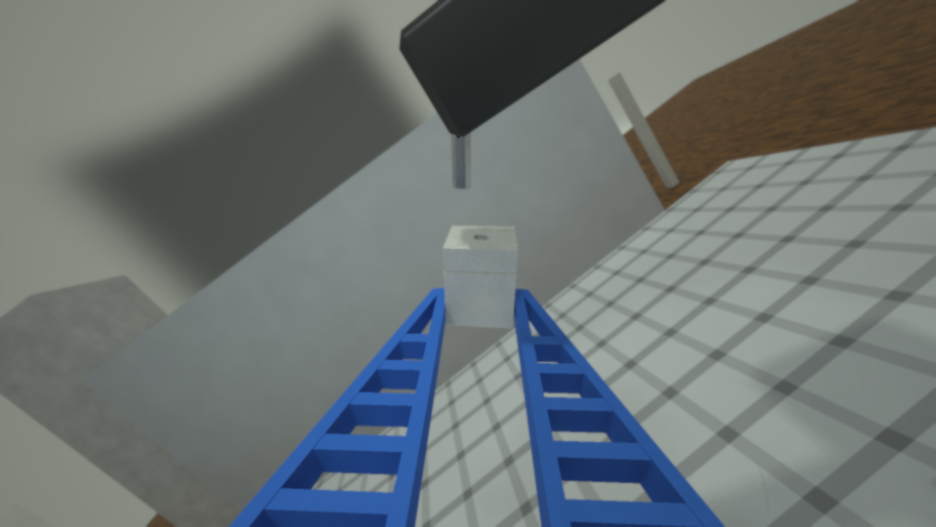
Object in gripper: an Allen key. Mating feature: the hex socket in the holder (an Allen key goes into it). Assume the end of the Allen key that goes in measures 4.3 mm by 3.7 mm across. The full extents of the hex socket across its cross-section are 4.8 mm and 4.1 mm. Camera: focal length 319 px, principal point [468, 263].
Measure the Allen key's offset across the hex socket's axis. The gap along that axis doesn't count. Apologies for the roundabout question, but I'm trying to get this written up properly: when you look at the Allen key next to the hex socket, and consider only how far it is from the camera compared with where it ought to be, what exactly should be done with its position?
Move it farther from the camera
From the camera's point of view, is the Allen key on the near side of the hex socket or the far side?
The near side.
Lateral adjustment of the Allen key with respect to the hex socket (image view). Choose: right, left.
Right
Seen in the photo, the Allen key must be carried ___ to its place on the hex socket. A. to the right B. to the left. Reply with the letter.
A
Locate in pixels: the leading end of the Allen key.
[461, 188]
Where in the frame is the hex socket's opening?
[481, 236]
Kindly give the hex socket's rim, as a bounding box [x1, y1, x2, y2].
[473, 234, 489, 239]
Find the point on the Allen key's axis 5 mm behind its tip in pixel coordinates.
[461, 165]
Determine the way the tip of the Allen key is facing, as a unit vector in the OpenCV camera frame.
[0.00, 0.91, 0.42]
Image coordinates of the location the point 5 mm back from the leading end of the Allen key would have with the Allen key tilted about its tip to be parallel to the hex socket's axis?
[461, 165]
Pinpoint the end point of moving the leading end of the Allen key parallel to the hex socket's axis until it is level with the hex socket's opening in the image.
[462, 246]
